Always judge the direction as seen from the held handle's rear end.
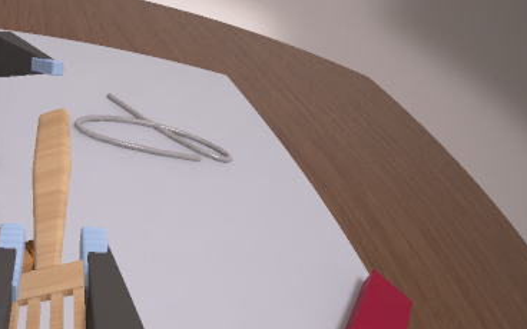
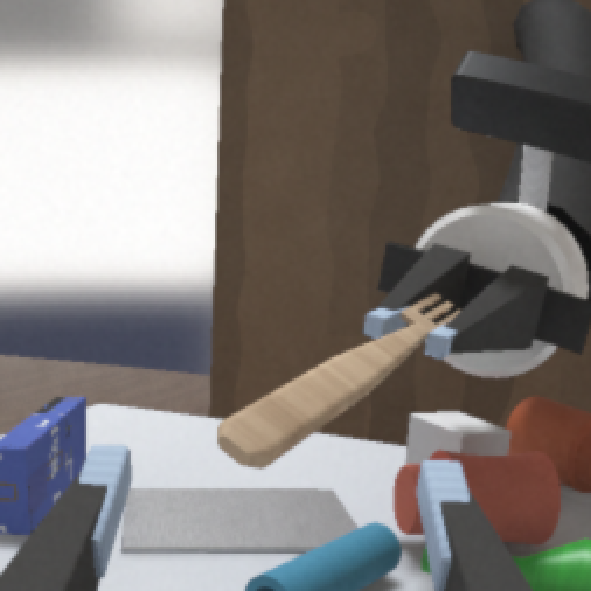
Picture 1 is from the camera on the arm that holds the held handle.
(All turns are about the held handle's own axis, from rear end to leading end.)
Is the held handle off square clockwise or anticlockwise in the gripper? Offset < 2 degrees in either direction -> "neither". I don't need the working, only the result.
Anticlockwise
